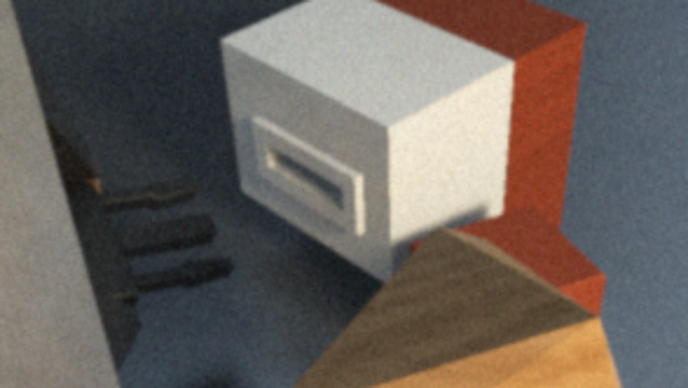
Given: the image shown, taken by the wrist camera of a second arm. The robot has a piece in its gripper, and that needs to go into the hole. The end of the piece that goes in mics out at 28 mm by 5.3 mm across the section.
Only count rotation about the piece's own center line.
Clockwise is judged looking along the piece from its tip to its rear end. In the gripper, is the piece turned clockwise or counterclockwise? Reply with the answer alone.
Clockwise
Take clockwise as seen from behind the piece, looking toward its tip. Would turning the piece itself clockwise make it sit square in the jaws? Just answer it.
Yes
